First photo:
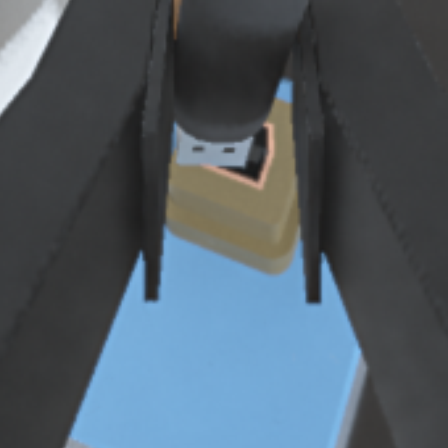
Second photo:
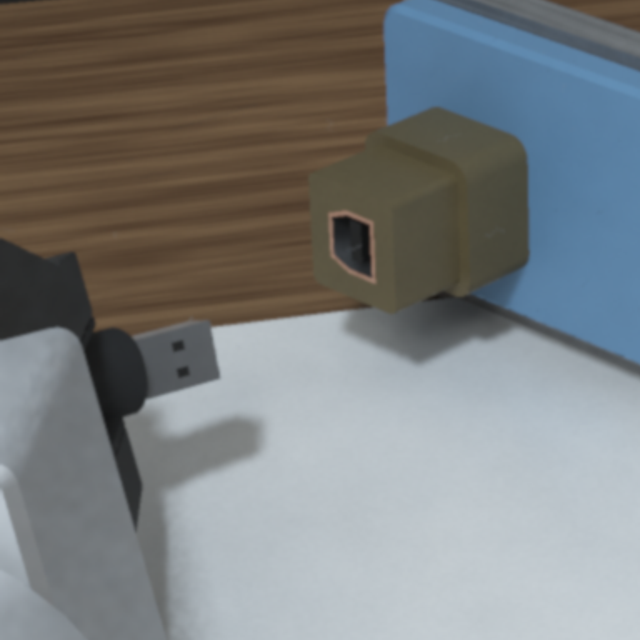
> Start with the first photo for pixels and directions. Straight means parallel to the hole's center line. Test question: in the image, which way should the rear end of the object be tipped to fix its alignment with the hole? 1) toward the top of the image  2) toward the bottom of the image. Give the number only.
2
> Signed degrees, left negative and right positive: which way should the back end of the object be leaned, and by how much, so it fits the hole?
-7°
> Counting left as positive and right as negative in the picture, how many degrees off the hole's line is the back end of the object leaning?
-7°
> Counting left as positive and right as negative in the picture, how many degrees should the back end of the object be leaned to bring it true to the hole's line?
7°
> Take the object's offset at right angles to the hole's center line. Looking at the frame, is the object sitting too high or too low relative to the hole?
Too low
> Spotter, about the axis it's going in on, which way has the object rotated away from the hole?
Counterclockwise
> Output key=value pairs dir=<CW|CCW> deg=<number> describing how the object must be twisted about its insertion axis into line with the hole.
dir=CW deg=20
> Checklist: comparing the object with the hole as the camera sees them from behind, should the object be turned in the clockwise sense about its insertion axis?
Yes
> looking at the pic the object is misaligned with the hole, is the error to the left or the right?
to the left
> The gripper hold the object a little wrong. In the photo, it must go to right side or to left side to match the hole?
Right side
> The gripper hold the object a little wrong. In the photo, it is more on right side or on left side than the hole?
Left side
